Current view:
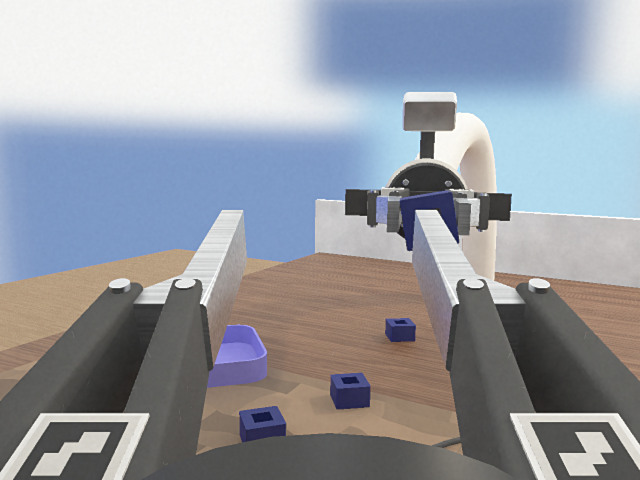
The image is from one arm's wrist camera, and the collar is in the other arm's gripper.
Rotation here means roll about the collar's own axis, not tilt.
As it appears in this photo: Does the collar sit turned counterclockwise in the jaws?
yes
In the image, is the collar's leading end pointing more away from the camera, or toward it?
toward
